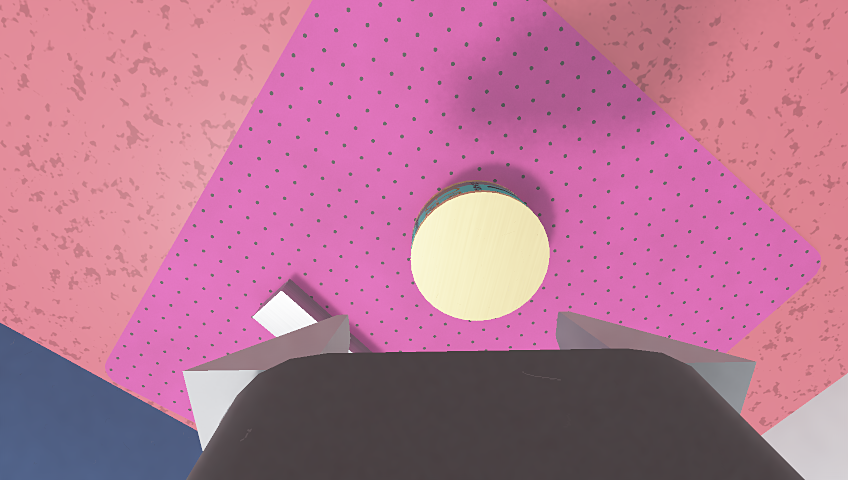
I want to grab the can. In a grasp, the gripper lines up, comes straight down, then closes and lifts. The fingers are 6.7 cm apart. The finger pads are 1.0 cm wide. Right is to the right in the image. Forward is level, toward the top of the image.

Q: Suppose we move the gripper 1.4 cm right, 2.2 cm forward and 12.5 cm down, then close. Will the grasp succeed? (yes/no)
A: no
